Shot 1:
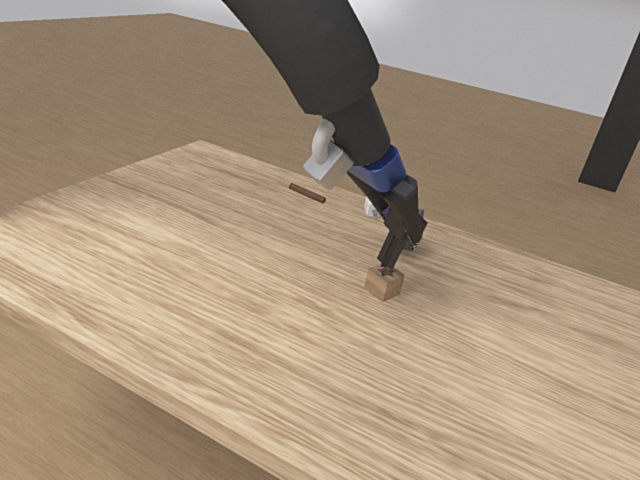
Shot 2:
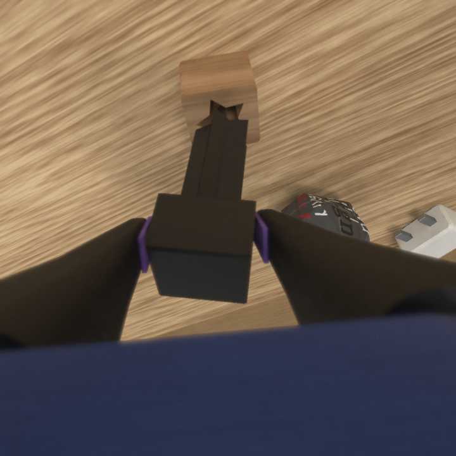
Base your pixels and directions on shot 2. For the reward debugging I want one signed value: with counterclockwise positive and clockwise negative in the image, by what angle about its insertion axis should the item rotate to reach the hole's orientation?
7°
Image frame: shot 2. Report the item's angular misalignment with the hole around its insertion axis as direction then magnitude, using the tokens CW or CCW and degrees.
CW 7
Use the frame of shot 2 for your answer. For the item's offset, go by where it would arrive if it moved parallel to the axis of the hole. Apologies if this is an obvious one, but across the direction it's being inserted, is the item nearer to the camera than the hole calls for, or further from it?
nearer
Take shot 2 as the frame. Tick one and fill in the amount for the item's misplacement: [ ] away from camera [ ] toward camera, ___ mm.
Toward camera, 4.8 mm
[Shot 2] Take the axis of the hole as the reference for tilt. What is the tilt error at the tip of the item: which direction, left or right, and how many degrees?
Right, 12°
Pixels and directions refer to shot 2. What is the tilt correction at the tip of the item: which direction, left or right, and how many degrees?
Left, 12°
